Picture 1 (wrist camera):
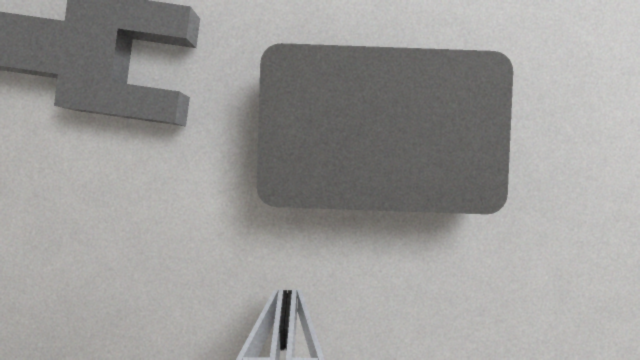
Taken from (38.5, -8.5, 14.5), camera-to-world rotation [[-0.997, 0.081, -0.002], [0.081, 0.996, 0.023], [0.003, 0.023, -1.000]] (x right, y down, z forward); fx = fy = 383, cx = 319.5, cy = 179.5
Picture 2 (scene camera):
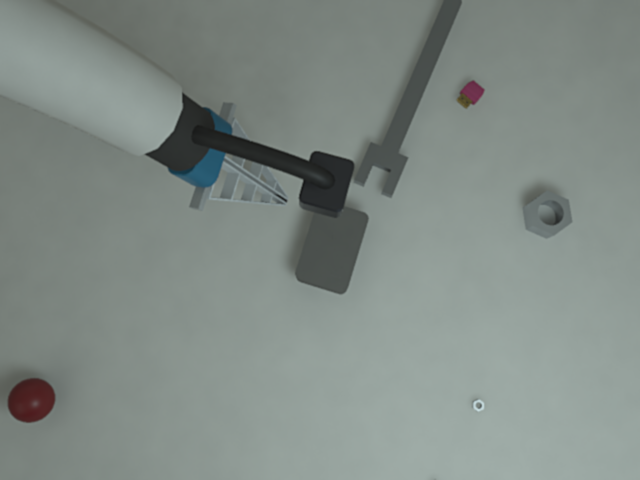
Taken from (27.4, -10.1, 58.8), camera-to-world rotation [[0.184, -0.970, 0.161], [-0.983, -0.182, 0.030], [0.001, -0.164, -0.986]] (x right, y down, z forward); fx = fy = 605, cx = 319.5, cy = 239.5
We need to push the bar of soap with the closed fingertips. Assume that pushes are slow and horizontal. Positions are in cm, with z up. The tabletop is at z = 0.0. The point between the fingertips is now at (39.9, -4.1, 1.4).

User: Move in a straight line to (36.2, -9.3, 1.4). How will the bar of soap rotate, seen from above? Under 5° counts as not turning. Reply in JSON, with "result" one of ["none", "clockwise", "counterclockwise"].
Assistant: {"result": "none"}

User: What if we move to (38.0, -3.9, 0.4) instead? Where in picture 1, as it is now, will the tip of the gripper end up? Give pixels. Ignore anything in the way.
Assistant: (343, 292)
